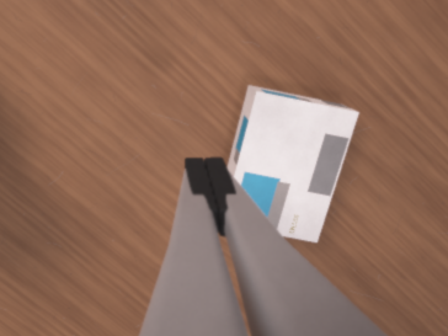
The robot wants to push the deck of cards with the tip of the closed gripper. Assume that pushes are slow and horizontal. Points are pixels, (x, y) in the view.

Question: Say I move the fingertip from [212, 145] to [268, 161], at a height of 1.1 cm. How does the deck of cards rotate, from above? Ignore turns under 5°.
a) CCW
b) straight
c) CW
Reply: b
